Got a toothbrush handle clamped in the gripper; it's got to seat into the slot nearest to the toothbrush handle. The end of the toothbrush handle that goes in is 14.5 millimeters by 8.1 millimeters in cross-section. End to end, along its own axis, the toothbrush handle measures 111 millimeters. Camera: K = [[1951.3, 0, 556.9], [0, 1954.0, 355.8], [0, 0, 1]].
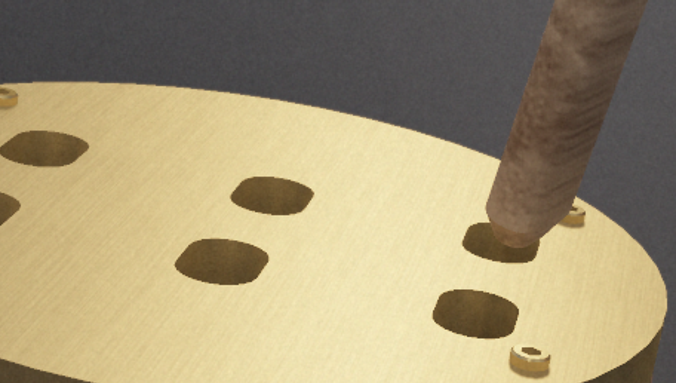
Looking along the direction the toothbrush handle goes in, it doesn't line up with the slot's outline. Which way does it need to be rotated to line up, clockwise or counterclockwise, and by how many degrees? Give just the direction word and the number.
counterclockwise 25.1
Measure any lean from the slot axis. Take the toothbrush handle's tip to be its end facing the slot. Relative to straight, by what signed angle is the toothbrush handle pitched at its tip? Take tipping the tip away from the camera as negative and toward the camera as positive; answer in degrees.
-12.2°
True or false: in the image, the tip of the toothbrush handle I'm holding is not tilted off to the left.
False
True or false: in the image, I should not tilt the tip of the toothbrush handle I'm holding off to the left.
True
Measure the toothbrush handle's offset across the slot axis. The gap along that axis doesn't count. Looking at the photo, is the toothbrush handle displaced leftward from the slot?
No
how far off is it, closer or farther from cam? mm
closer, 2 mm
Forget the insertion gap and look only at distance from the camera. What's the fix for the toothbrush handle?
Move it away from the camera.
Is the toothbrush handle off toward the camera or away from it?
toward
